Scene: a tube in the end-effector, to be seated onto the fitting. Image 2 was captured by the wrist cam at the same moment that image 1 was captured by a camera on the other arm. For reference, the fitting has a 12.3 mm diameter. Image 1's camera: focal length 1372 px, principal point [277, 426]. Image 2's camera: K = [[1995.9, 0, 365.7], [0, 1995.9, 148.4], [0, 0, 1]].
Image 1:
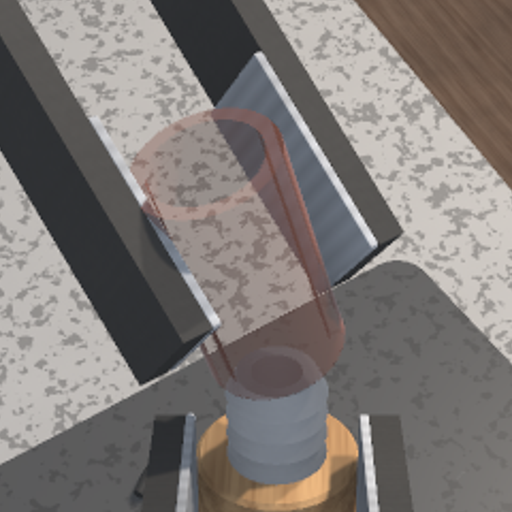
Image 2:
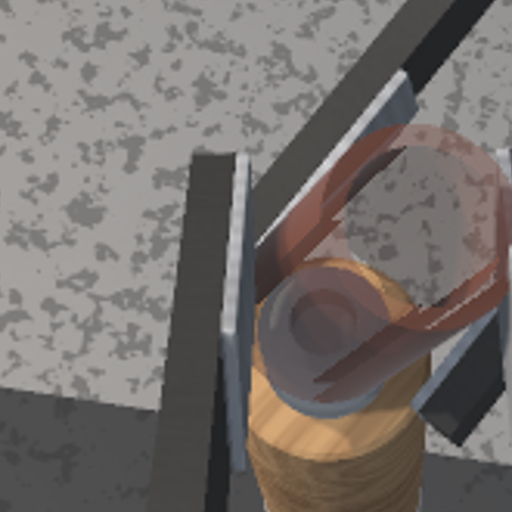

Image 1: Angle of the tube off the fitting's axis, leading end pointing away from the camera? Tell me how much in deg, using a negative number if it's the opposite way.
+10

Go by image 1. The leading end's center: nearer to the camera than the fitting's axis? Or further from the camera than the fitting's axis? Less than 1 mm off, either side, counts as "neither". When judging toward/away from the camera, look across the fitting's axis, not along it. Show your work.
Image 1: leading end at [276, 346], fitting at [276, 371]
Image 2: leading end at [321, 312], fitting at [323, 321]
Let g be the gap along the axis, d the offset away from image 1's camera, and s the offset to the right in image 1
s ≈ 0.0 mm
In image 1 it looks 2.9 mm out along the axis: 0.78 g + 0.62 d = 2.9
In image 2 it looks 0.9 mm out along the axis: 0.26 g - 0.67 d + 0.7 s = 0.9
Solving: g = 3.7 mm, d = 0.1 mm
So: neither

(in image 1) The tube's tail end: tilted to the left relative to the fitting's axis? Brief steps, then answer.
Leading end at [276, 346]
20 mm back along its center line: [228, 222]
If it were straight, that would be at [275, 196]
The difference has a component of 47.6 px to the left
At about 9.51 px/mm, that's 47.6 / 9.51 = 5.0 mm
Its tail end leans asin(5.0 / 20) = 14° that way, so its leading end points to the right
So: yes
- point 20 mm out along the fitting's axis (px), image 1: [276, 225]
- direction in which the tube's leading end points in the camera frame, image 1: [0.25, 0.60, 0.76]
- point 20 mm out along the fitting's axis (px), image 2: [316, 257]
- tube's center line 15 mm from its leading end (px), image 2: [371, 269]
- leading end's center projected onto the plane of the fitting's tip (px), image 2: [322, 323]
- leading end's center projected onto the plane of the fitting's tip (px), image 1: [276, 370]
